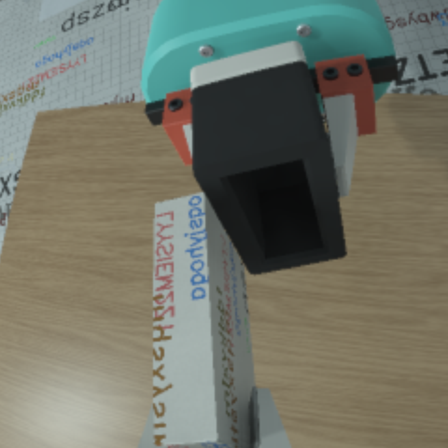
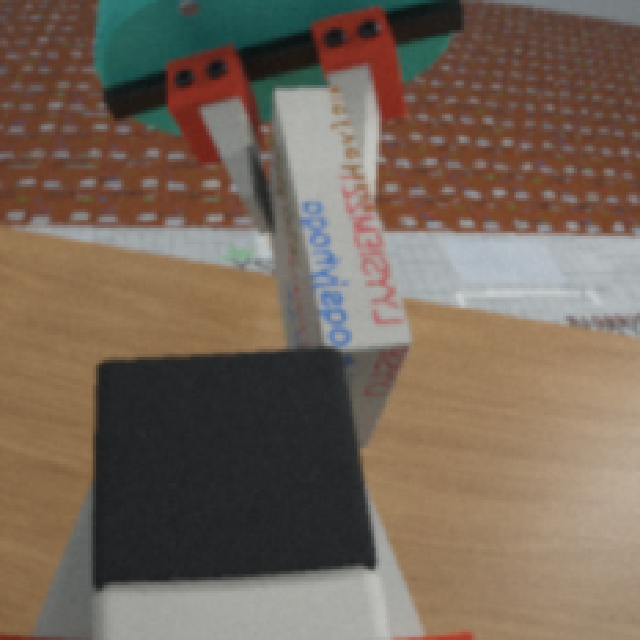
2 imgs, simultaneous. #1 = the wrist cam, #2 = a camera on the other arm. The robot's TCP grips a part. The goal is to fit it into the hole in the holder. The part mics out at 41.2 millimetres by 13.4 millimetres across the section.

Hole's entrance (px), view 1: [282, 220]
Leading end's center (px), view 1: [204, 237]
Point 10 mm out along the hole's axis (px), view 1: [286, 250]
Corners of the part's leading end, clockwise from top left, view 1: [154, 202], [203, 190], [244, 265], [204, 273]
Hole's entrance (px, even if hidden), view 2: [221, 444]
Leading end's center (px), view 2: [350, 407]
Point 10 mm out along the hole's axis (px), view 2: [217, 394]
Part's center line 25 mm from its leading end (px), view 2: [327, 290]
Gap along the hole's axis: 3.1 mm
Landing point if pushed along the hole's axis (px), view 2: [353, 423]
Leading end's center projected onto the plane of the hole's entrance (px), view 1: [203, 228]
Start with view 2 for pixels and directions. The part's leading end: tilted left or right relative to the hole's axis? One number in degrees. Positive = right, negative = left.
1
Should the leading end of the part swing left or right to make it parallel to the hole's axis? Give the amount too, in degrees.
1 degree left
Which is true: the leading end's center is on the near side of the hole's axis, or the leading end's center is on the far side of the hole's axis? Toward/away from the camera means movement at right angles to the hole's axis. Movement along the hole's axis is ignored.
Near side
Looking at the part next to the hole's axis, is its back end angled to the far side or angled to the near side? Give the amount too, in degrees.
1 degree to the near side
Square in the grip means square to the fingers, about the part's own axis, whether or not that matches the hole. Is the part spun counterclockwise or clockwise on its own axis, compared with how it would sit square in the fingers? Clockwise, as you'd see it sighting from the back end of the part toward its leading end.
Counterclockwise
